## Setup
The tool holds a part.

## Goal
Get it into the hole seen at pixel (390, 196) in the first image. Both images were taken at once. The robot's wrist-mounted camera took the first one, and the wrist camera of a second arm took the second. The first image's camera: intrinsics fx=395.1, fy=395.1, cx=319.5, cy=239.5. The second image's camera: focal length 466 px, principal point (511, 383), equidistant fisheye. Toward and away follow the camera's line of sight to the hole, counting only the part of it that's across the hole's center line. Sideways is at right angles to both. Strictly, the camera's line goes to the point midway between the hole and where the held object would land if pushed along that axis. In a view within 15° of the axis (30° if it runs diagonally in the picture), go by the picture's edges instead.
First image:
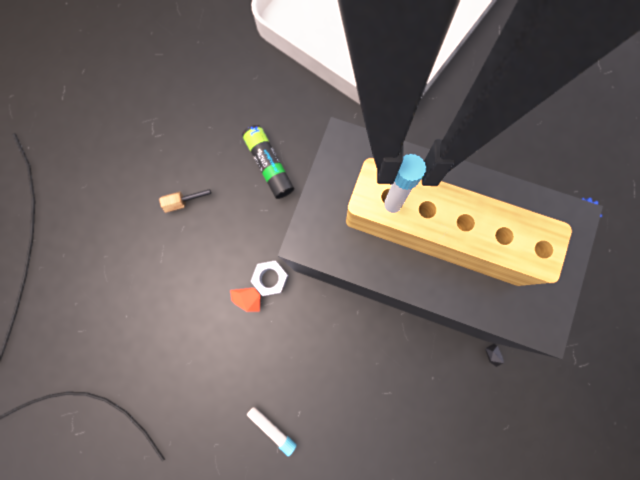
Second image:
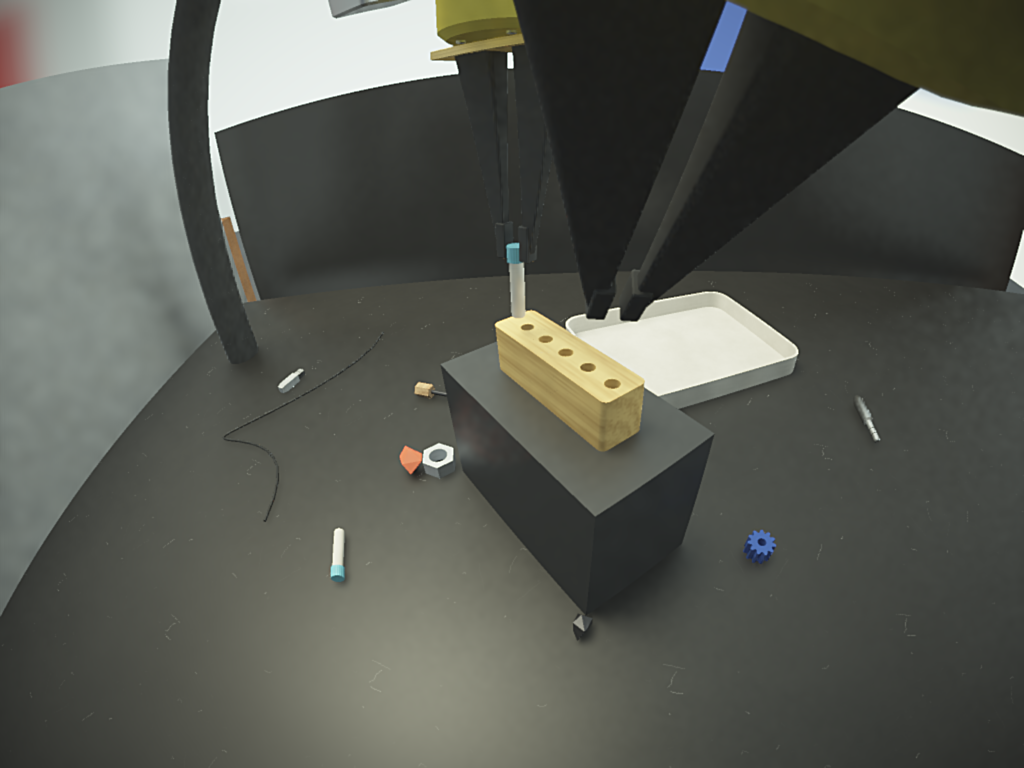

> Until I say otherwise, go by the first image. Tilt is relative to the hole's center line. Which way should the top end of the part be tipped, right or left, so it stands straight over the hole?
It should be tipped right.

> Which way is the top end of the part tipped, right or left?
It's tipped left.

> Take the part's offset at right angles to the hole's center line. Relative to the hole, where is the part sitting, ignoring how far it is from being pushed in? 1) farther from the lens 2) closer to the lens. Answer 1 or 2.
2

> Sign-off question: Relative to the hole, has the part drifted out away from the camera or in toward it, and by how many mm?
In toward the camera, 6.4 mm

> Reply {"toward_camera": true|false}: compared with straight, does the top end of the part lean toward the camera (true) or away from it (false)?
{"toward_camera": false}
